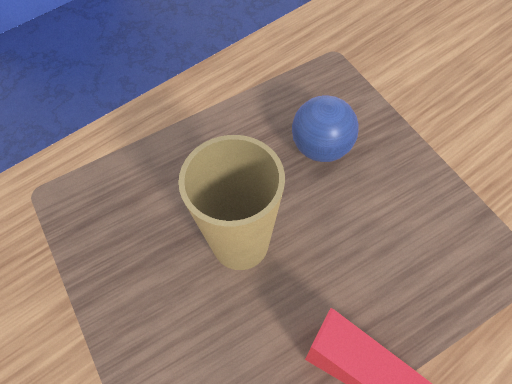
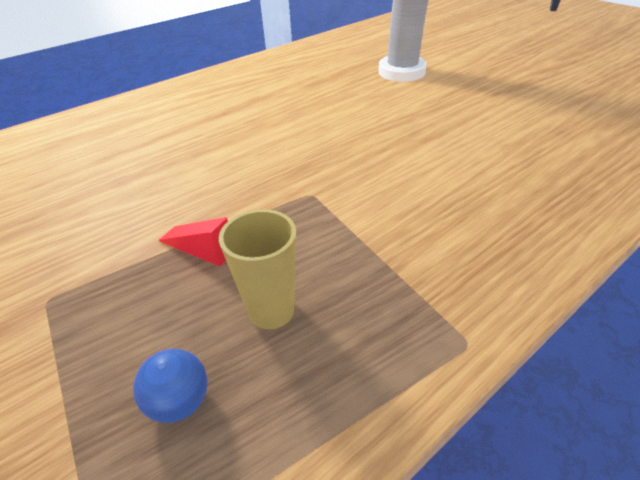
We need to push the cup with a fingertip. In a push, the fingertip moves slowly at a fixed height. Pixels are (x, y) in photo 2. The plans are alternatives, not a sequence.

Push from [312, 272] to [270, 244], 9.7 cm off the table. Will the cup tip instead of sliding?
Yes.

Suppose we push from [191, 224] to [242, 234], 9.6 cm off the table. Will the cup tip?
Yes.
